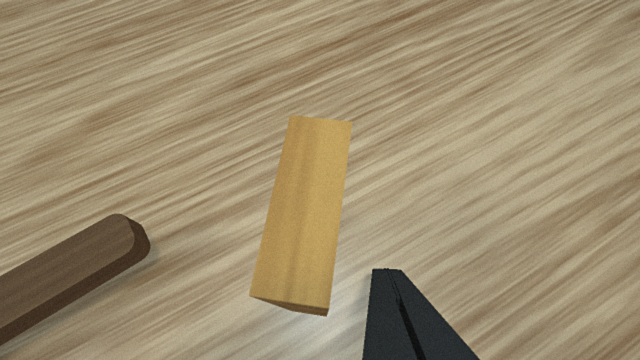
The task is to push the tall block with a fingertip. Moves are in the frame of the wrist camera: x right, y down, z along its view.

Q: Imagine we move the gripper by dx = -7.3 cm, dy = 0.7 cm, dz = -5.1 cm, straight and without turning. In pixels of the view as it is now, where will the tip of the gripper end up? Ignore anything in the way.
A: (197, 341)

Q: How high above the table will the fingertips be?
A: 5.3 cm

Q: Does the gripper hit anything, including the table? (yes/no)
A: yes
